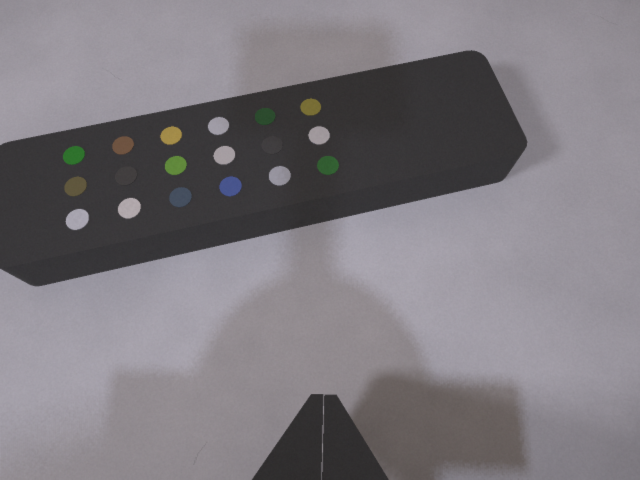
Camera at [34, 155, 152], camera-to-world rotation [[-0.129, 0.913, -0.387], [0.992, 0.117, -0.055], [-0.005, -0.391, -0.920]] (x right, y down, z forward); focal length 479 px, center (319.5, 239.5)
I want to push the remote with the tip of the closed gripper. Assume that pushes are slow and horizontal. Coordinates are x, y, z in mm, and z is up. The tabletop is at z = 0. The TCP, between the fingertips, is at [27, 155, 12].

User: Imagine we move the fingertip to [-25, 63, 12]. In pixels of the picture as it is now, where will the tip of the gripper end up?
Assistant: [63, 210]

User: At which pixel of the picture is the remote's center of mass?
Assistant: [263, 162]

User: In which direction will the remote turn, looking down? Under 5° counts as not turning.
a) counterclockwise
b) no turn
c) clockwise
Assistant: c

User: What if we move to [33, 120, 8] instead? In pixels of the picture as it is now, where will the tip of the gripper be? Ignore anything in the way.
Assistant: [199, 422]

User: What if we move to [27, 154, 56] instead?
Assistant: [318, 404]

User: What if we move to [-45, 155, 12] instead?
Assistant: [350, 187]
